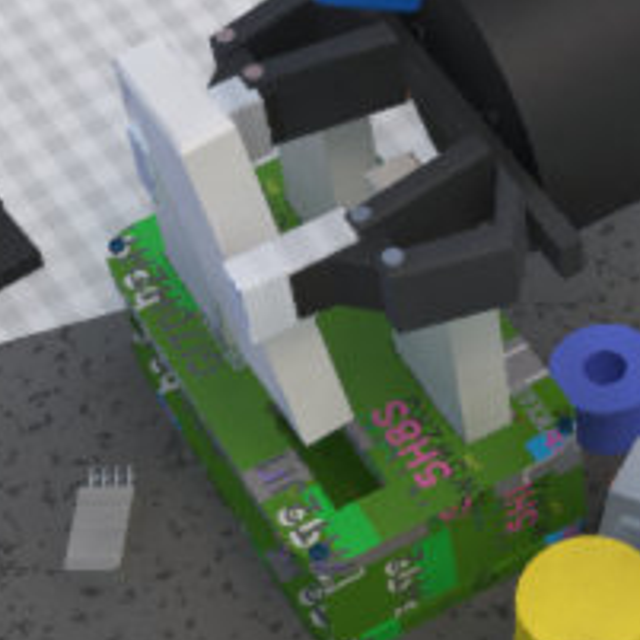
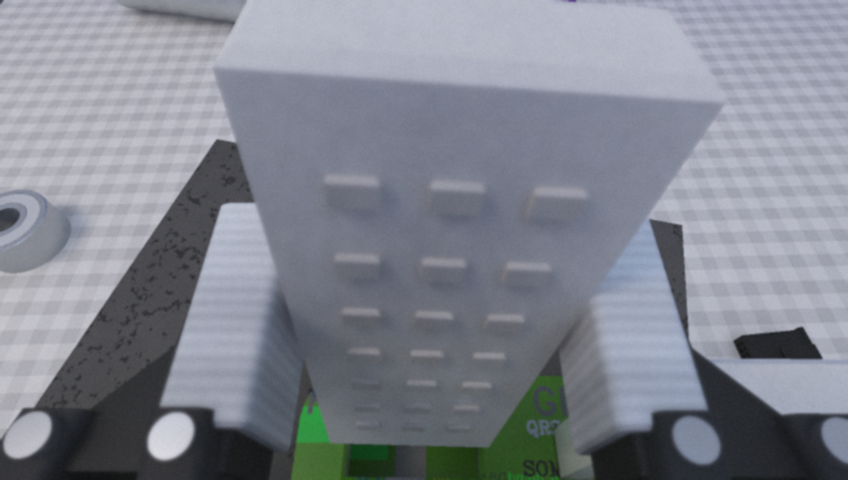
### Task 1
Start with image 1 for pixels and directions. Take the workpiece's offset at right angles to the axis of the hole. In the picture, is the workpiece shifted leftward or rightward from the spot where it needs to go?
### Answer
It's shifted leftward.
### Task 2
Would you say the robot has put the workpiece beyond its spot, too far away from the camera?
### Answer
No
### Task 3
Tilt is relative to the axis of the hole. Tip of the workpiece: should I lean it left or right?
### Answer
Left.
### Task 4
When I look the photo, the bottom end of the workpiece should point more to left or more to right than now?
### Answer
left
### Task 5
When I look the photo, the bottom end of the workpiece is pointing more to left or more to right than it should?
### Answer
right
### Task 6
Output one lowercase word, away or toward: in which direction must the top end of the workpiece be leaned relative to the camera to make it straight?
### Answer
toward
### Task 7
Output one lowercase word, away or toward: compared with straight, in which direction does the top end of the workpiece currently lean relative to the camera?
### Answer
away
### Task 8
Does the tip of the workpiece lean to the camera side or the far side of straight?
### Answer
It leans to the camera side, by 3°.
